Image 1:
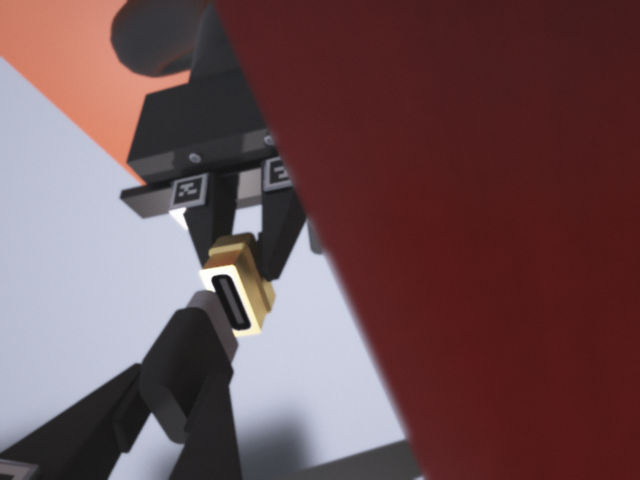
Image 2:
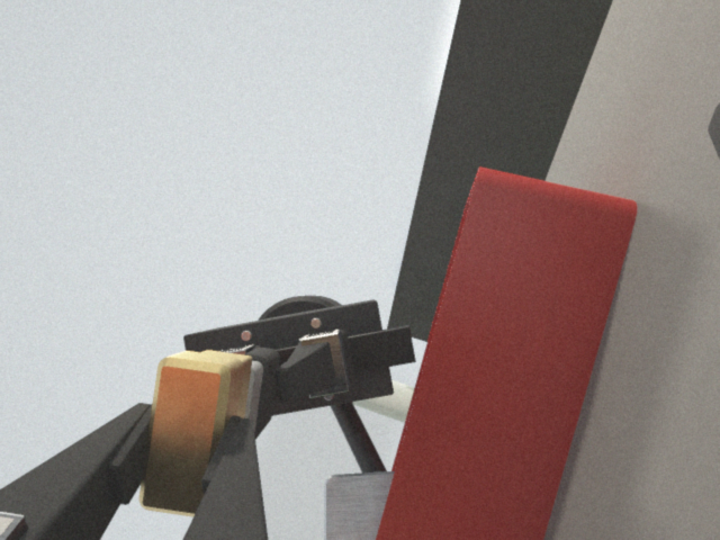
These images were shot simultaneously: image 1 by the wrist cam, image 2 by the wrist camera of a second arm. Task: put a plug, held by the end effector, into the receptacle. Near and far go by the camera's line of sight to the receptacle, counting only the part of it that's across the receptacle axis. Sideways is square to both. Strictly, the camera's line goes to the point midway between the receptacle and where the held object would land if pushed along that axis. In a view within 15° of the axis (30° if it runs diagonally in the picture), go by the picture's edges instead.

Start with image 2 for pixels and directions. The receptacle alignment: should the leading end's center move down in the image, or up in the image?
up
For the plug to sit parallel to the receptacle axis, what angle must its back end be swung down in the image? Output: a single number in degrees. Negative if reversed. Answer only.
0
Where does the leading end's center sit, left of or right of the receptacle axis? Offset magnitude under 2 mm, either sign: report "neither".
neither
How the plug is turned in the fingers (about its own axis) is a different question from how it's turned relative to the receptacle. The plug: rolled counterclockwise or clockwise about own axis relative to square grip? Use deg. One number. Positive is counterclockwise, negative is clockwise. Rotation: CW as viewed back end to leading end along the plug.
18
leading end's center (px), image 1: [217, 320]
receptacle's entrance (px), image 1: [231, 303]
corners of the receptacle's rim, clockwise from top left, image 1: [207, 275], [230, 272], [253, 328], [232, 331]
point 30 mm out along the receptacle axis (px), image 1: [200, 367]
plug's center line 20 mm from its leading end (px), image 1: [193, 368]
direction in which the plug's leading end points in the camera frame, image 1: [0.09, -0.49, 0.87]
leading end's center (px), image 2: [237, 407]
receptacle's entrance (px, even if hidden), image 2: [221, 408]
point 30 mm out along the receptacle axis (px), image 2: [252, 384]
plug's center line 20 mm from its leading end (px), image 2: [255, 391]
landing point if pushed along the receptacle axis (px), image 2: [221, 420]
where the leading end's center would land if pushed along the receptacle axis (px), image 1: [229, 295]
